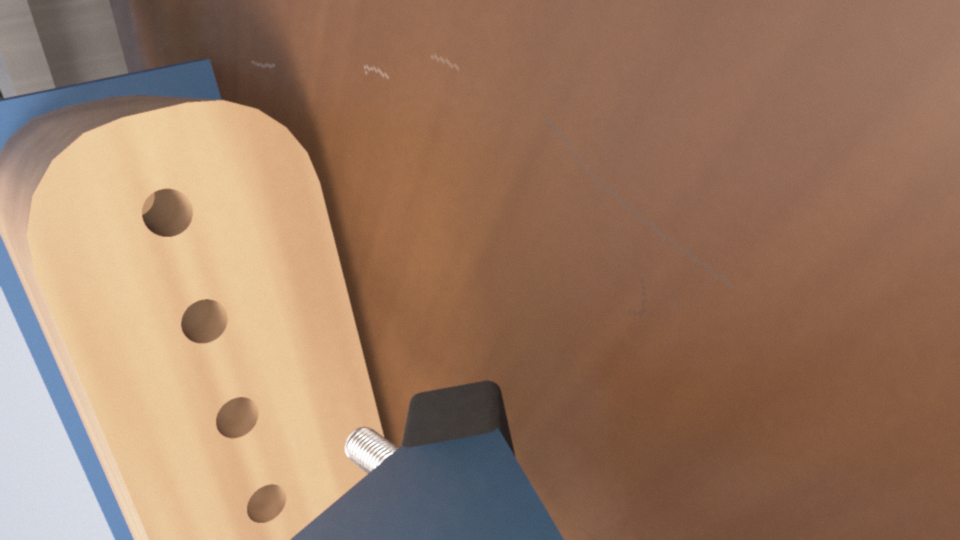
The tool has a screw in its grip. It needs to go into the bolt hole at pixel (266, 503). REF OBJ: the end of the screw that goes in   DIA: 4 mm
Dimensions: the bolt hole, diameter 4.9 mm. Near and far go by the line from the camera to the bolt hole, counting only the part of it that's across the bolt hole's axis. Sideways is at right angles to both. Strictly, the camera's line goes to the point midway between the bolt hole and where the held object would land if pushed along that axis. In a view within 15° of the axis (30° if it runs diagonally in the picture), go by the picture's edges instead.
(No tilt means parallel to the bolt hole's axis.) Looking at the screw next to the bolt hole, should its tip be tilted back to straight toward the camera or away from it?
Its tip should be tilted back toward the camera.
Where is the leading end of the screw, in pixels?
(360, 443)
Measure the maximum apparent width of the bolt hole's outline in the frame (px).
45 px
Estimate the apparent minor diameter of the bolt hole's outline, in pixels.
33 px
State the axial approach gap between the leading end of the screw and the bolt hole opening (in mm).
11.6 mm
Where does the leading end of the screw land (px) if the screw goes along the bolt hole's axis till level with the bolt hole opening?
(313, 407)
